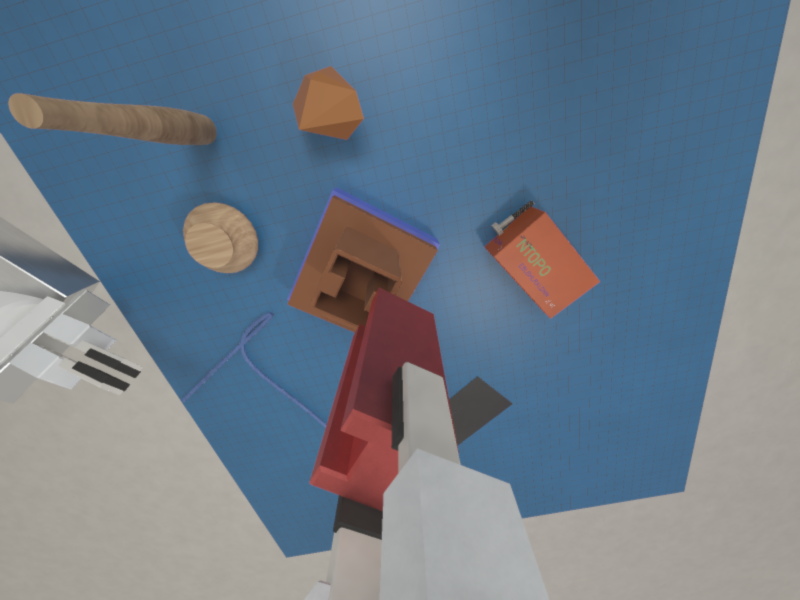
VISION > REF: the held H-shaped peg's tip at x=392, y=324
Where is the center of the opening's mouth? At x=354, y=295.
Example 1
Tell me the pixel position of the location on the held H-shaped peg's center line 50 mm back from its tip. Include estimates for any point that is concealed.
x=389, y=370

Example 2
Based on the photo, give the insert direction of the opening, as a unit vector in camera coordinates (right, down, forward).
[-0.02, -0.41, 0.91]

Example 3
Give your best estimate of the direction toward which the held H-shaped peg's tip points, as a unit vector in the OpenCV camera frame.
[0.03, -0.39, 0.92]

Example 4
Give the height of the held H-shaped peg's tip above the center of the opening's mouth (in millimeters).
12 mm

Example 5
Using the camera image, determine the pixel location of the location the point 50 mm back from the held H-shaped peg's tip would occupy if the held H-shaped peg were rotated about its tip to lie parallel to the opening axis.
x=394, y=372

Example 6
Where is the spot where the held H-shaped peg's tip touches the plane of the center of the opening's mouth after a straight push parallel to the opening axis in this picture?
x=392, y=315

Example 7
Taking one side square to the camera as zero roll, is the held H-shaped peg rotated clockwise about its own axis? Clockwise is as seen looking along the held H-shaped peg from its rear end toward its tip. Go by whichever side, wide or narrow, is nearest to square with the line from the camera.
Yes

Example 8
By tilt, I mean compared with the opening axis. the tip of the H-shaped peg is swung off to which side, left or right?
right

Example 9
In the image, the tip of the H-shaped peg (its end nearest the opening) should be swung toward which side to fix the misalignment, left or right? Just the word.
left

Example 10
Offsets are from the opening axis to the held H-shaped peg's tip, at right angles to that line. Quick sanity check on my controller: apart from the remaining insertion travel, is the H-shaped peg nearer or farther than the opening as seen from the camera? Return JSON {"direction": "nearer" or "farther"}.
{"direction": "farther"}

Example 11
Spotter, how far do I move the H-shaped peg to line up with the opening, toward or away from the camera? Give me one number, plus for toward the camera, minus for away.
+13 mm

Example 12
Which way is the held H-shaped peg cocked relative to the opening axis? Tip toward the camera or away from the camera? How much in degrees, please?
Away, 1 degree
